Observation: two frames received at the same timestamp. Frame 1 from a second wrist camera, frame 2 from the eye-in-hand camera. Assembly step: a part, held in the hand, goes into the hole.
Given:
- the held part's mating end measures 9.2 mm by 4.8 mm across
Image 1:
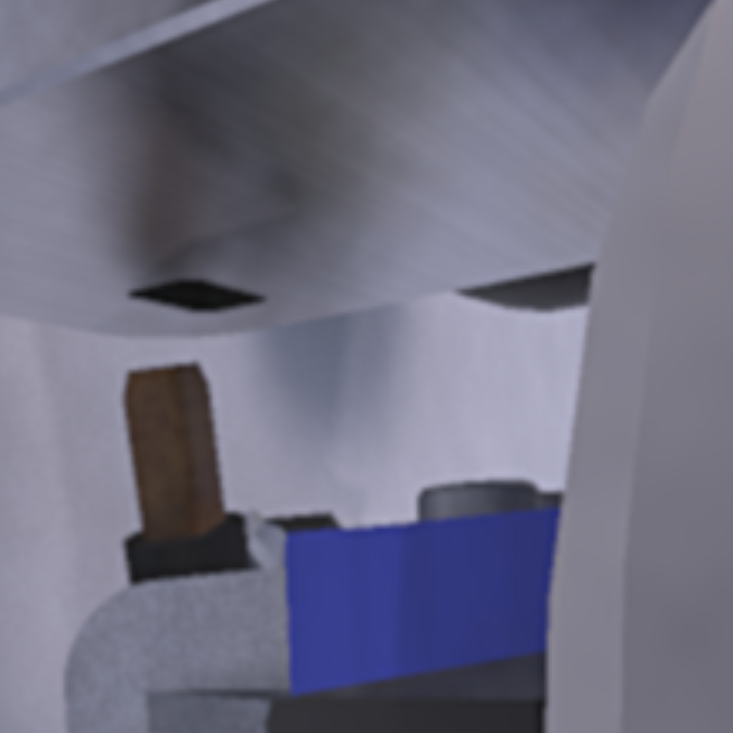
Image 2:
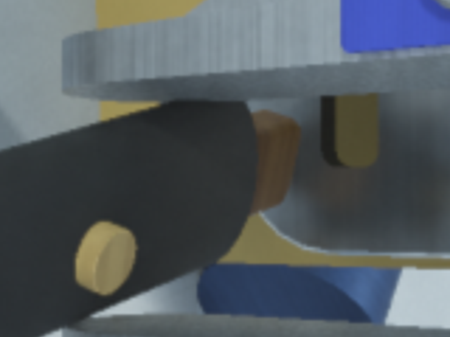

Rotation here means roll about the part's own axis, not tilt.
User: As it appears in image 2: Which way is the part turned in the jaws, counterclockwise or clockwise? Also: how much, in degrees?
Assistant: 20° clockwise
